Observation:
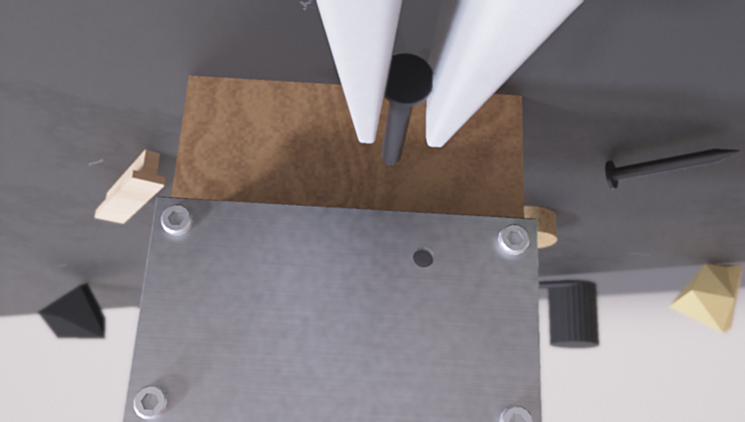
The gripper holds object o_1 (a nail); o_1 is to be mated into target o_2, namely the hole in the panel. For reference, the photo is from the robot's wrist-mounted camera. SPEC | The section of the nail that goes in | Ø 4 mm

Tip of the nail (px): (389, 165)
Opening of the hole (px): (423, 257)
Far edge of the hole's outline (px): (426, 247)
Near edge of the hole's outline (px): (421, 267)
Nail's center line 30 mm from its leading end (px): (402, 96)
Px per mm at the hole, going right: 4.7
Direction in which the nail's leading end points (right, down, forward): [-0.04, 0.31, 0.95]
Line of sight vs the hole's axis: 16°
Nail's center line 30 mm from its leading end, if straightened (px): (400, 95)
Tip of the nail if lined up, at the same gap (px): (432, 236)
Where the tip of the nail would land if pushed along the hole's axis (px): (385, 192)

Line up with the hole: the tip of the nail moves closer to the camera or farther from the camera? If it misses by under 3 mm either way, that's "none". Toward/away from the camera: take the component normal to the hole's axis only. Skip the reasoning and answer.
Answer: Closer

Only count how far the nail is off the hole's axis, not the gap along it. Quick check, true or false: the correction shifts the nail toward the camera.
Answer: True

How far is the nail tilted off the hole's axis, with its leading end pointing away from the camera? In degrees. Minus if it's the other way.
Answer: 0
